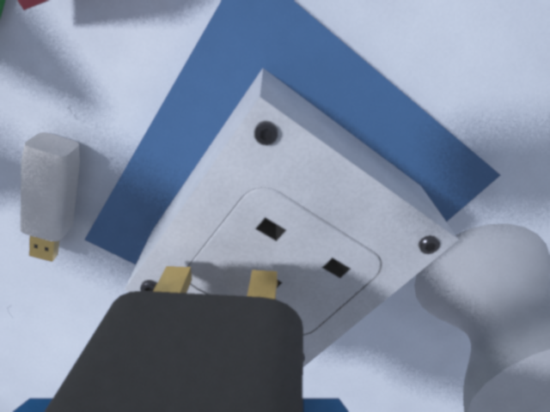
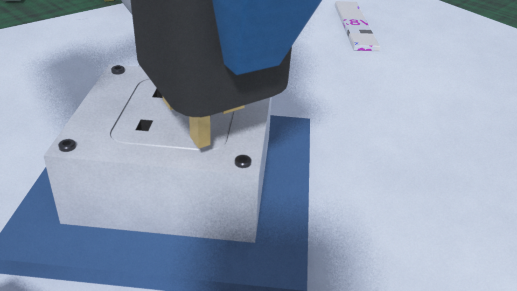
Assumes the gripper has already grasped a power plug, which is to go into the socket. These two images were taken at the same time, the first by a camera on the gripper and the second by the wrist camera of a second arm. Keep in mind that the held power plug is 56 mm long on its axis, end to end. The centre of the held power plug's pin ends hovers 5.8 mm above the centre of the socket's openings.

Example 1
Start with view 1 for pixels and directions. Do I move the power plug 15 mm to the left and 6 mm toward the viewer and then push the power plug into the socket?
No. That move goes the wrong way. Tilt the power plug's tail end 4.6 degrees to the right, pivoting on its tip. Roll it 36.0 degrees clockwise, as seen from its tail end. Shift the power plug 15 mm to the right and 6 mm toward the viewer. Then push it straight in.
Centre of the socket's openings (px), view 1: (283, 271)
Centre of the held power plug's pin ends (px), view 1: (224, 301)
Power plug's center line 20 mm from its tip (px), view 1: (207, 365)
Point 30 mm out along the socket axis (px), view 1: (286, 369)
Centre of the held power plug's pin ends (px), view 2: (211, 114)
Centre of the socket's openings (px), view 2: (178, 110)
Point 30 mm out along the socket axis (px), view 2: (174, 32)
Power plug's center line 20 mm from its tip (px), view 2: (211, 63)
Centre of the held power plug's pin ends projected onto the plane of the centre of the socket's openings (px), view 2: (211, 129)
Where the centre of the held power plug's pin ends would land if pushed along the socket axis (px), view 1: (226, 285)
